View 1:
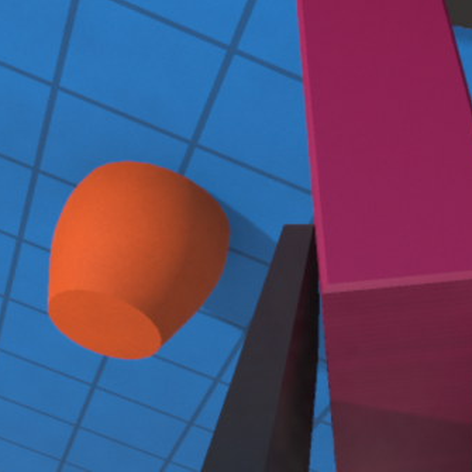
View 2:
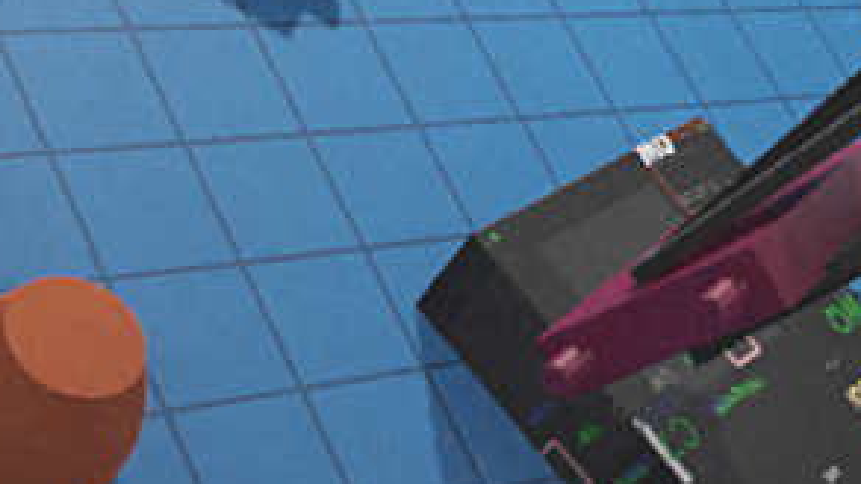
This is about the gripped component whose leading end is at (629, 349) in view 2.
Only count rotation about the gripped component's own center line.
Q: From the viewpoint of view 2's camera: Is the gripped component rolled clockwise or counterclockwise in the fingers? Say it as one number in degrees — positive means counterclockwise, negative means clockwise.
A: -6.1
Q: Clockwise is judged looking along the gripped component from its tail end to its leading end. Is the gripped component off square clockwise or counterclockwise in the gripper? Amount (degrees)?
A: 6.1° counterclockwise
